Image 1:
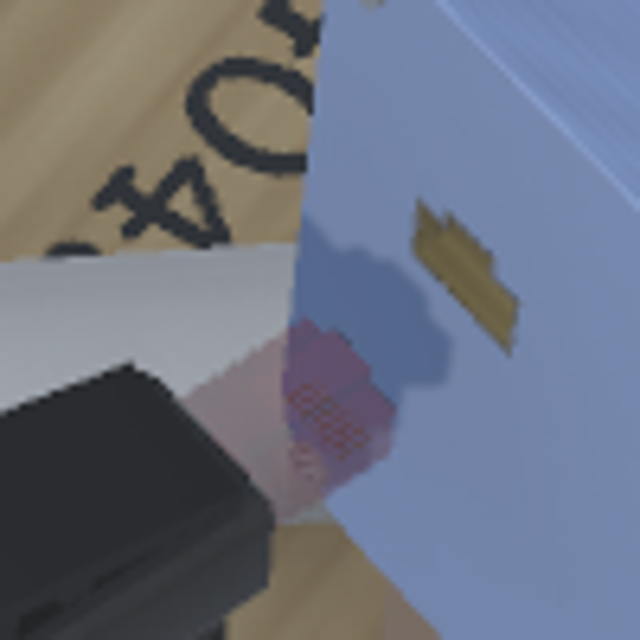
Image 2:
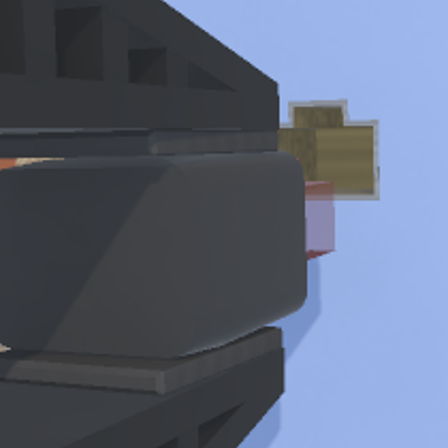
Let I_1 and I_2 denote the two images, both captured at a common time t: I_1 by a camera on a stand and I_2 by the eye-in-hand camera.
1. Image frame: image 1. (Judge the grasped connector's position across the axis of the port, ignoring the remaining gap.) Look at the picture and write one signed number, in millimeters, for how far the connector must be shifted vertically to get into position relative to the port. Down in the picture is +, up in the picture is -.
-2.4 mm
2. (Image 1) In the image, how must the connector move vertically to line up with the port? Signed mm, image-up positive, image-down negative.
+2.4 mm
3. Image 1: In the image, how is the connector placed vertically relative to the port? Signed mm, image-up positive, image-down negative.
-2.4 mm
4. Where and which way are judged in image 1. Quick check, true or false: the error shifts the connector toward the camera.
False
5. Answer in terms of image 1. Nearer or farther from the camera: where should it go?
nearer
